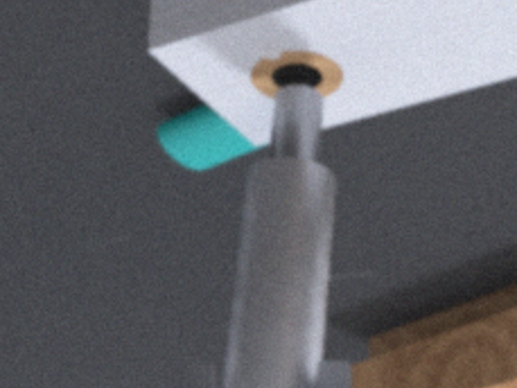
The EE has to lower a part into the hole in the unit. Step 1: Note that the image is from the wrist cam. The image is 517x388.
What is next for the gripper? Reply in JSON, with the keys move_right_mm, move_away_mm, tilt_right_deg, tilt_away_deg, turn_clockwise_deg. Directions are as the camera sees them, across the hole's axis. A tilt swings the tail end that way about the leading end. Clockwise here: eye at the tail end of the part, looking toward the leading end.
{"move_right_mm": -0.3, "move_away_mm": -0.7, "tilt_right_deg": 5, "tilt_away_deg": 0, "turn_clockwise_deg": 0}
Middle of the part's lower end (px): [300, 92]
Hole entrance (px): [297, 77]
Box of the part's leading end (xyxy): [283, 83, 317, 101]
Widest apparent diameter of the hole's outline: 52 px
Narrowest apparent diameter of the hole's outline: 29 px
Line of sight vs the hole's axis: 56.5°
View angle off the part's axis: 57.4°
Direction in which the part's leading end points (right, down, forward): [0.04, -0.90, 0.44]
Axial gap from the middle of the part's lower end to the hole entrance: 1.6 mm
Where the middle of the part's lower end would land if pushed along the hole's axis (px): [299, 80]
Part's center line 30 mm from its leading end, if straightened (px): [302, 345]
